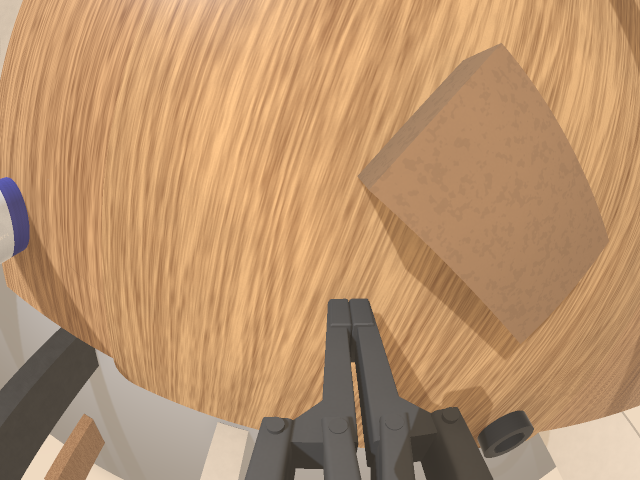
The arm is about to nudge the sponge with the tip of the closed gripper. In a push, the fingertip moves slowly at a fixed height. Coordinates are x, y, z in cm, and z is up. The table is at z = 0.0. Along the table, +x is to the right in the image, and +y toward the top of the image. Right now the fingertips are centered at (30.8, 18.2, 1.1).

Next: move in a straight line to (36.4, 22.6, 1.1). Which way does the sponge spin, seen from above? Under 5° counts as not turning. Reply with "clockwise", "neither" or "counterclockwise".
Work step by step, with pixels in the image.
The push goes from (347, 317) to (485, 222).
In the image, it goes mostly right.
The center of mass is at (509, 209). Projected to the push's height, it's at (504, 207).
The push's line passes through the center of mass.
Pushing right, through the center of mass, slides it with almost no turn.
Answer: neither
